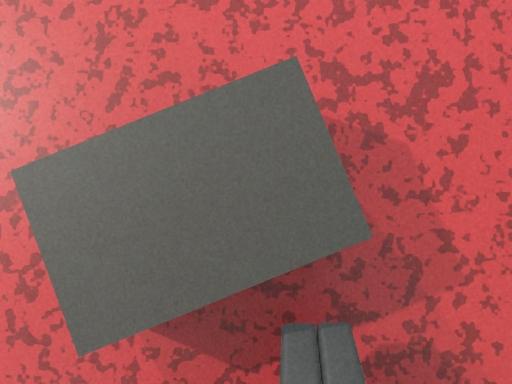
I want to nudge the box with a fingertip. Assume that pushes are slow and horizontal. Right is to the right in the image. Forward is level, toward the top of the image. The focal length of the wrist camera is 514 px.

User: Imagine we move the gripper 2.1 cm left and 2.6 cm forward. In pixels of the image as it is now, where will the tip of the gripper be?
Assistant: [222, 239]

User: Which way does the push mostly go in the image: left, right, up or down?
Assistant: up

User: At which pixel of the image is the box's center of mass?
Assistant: [201, 208]

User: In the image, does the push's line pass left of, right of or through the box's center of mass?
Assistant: Through it

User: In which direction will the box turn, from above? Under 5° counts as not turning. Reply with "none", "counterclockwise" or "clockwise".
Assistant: none

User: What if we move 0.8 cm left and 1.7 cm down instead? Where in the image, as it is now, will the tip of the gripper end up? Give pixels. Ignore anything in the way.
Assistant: [276, 339]
